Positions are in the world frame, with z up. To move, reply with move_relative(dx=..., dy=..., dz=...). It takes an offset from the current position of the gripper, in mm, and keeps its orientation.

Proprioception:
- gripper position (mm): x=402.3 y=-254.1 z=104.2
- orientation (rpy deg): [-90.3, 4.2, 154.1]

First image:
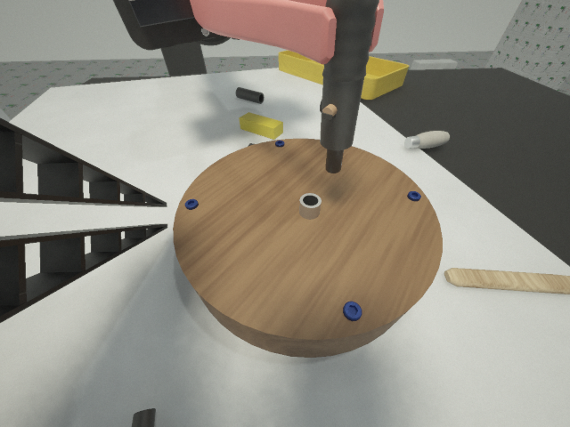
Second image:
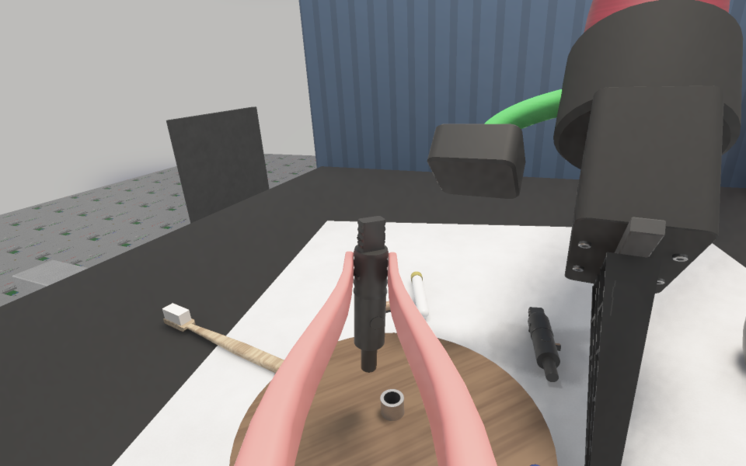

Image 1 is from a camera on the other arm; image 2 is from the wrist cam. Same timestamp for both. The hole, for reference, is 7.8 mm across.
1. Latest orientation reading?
[-90.3, 4.2, 154.1]
